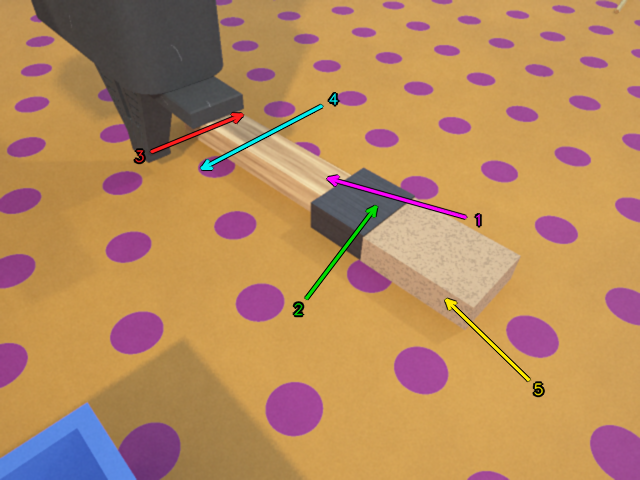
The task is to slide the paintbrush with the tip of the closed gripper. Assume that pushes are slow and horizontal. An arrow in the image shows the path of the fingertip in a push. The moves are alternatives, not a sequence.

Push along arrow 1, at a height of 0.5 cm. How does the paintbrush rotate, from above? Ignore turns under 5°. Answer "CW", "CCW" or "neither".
neither

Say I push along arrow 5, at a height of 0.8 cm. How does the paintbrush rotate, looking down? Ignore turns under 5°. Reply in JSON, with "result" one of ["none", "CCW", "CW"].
{"result": "none"}
